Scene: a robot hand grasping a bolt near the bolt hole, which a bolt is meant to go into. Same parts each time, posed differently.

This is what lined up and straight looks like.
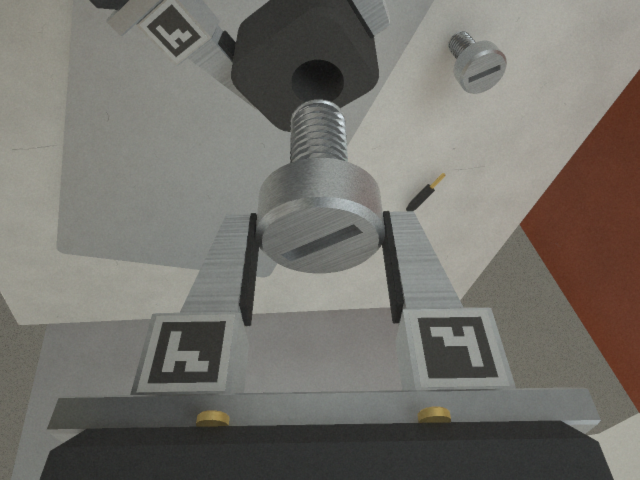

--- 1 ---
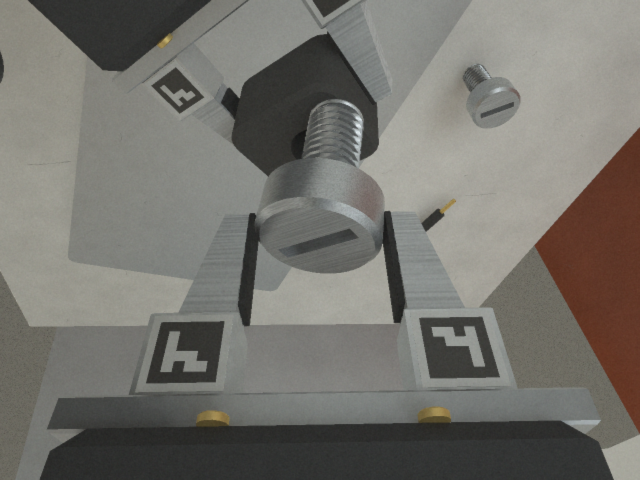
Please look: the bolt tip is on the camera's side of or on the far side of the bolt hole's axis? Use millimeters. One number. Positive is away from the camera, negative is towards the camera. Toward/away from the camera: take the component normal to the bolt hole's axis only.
-12.4
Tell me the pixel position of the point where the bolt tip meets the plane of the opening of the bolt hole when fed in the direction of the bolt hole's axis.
(337, 118)
